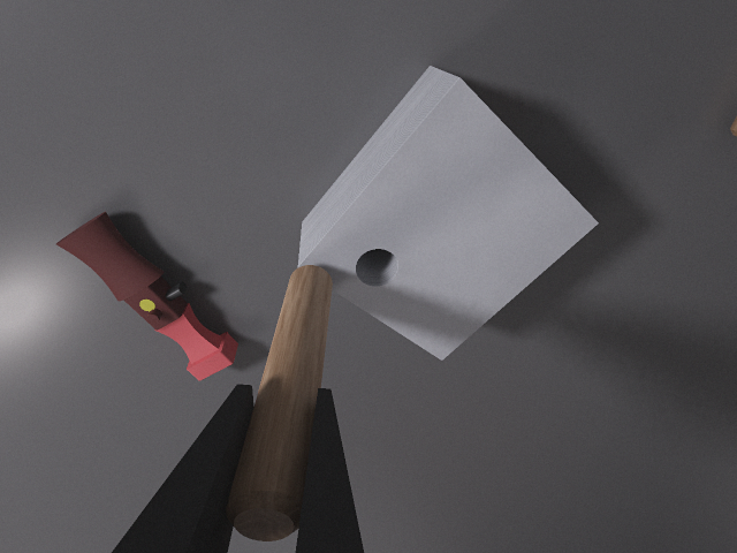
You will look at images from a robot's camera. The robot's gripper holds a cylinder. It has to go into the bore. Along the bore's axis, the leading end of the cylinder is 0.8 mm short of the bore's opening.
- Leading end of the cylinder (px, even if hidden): (311, 280)
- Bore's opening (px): (377, 268)
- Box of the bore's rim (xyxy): [355, 248, 398, 286]
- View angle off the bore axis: 30 degrees
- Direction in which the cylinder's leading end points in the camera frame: [-0.01, -0.52, 0.86]
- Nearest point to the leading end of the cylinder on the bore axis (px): (377, 269)
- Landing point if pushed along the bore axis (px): (311, 279)
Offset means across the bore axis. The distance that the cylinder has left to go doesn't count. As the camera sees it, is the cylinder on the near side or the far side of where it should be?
the far side
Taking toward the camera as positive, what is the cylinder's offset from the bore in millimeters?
-2.1 mm
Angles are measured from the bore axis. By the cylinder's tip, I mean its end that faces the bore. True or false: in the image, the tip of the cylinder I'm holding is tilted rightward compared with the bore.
True
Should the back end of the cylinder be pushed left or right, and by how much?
Right, 5°
